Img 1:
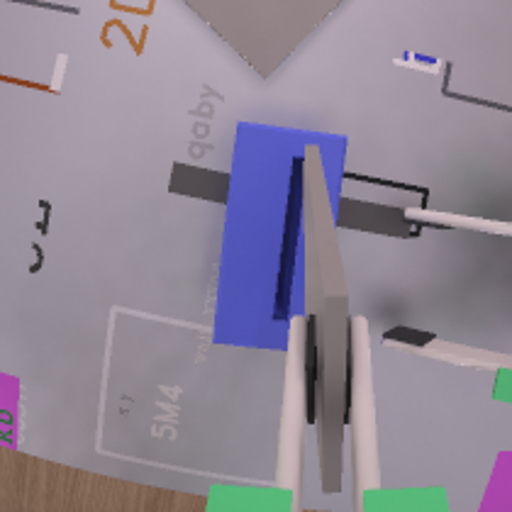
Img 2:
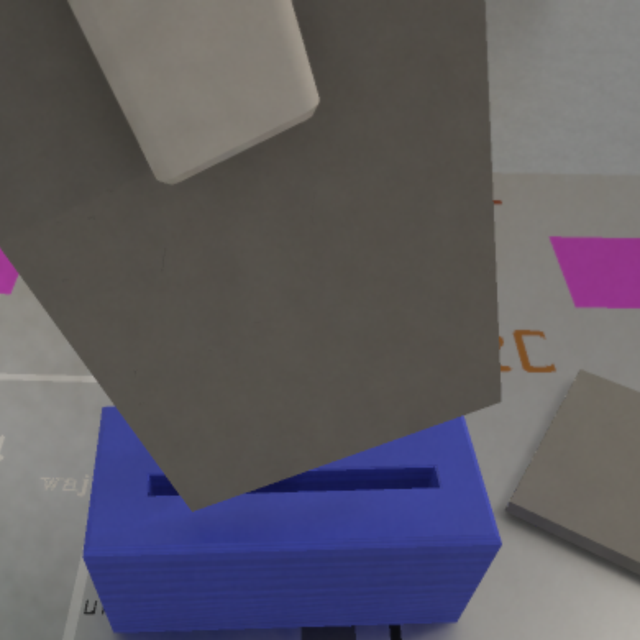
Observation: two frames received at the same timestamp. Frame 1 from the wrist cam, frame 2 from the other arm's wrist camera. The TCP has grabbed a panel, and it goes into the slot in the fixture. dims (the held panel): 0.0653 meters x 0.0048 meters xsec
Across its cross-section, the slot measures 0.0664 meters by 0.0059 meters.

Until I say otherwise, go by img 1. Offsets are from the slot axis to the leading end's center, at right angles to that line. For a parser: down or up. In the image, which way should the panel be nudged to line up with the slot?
down
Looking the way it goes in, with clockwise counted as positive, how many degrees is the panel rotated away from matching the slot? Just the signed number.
-9
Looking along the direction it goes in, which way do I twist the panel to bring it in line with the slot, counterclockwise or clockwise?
Twist it 9° clockwise.
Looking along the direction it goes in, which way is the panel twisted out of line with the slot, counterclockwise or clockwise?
It's twisted 9° counterclockwise out of line.
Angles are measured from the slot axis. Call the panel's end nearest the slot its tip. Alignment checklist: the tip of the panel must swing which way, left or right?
left
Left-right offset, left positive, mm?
-6.4 mm
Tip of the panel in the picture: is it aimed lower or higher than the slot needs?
higher
